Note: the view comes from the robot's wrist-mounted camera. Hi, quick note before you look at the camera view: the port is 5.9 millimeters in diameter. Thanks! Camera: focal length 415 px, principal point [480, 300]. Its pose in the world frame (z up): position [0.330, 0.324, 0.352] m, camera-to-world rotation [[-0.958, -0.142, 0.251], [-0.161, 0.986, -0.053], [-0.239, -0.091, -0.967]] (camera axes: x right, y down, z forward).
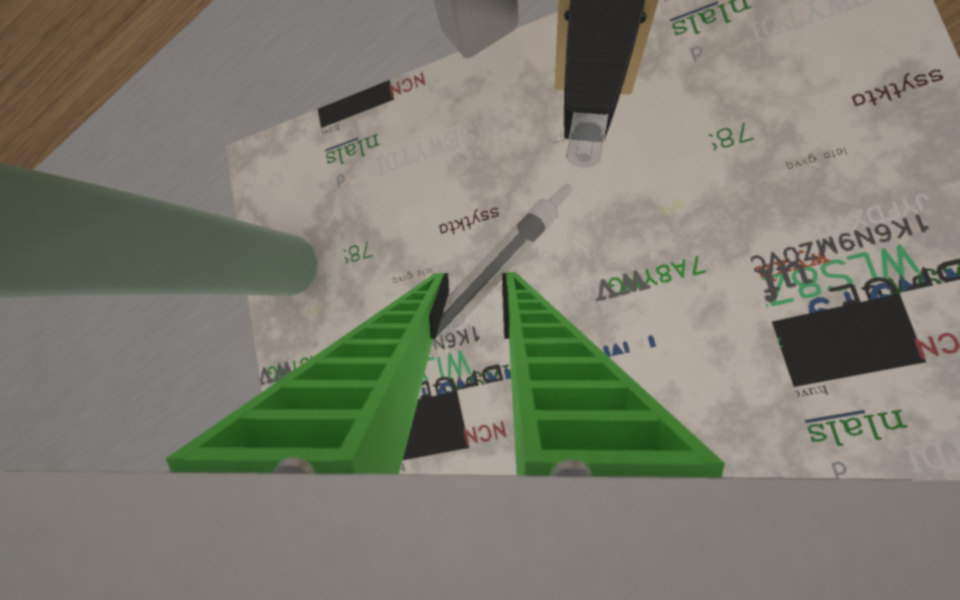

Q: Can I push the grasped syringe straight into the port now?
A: Not yet. Tilt the grasped syringe's tail end 28 degrees to the right and 9 degrees further from the camera, pivoting on its tip. Move the grasped syringe 4 mm to the right and 9 mm nearer to the camera. Then slide it straight in.
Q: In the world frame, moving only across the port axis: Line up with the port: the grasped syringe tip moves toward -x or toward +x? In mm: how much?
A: 5 mm -x
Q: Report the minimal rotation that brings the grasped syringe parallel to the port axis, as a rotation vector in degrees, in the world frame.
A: [-11, -5, 27]
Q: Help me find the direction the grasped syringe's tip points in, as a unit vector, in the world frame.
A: [-0.46, -0.82, -0.34]
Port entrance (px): [583, 157]
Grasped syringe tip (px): [568, 187]
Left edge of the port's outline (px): [575, 156]
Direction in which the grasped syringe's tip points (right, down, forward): [0.65, -0.71, 0.26]
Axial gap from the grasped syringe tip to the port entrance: 8 mm
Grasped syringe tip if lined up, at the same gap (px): [580, 176]
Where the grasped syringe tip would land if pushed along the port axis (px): [571, 169]
